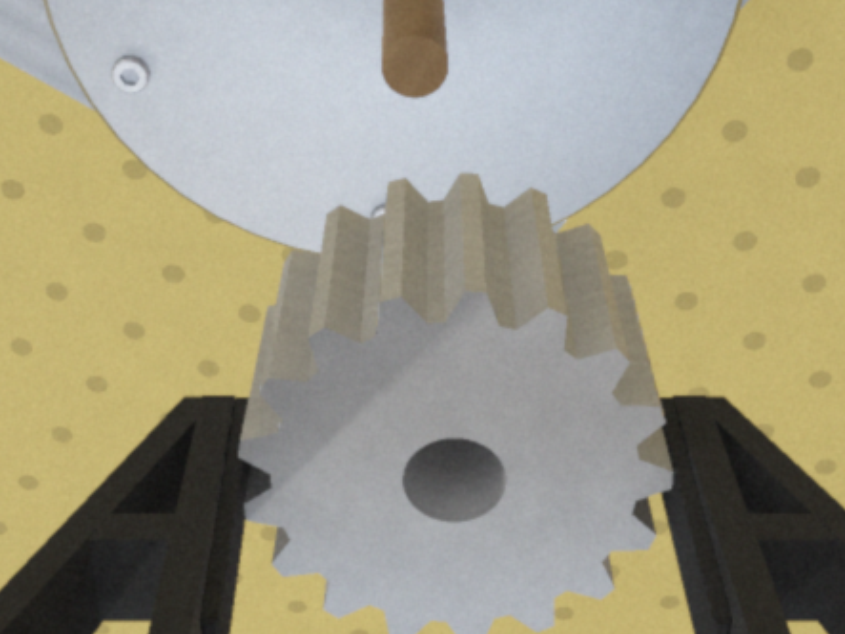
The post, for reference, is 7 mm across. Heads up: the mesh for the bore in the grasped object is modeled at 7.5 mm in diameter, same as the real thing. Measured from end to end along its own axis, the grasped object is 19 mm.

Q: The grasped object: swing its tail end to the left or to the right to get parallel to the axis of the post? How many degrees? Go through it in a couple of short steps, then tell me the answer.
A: Leading end at [451, 342]
10 mm back along its center line: [452, 409]
If it were straight, that would be at [455, 415]
The difference has a component of 2.3 px to the left
At about 12.92 px/mm, that's 2.3 / 12.92 = 0.2 mm
Its tail end leans asin(0.2 / 10) = 1° that way, so its leading end points to the right
So: 1° right

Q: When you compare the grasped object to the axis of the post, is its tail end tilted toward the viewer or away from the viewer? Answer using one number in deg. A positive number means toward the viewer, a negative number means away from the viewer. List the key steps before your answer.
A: If it were straight, the grasped object would be seen about 35° from end-on
It's seen about 31° from end-on
Its tail end leans 35 - 31 = 4° toward the viewer, so its leading end points away from the viewer
So: 4

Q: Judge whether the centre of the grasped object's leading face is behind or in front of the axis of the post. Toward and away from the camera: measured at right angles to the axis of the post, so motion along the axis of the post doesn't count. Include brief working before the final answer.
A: Leading end at [451, 342], post at [414, 67]
Gap along the axis ≈ 38.4 mm
Pushed straight on, it lands at [439, 137]
Its miss has a component of 70.8 px away from the viewer
Scale that way ≈ 8.67 px/mm
Offset = 70.8 / 8.67 = 8.2 mm
So: Behind

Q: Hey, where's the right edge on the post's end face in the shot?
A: [448, 65]

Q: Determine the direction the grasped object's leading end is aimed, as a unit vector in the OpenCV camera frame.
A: [0.02, -0.46, 0.89]

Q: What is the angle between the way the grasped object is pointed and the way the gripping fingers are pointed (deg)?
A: 4
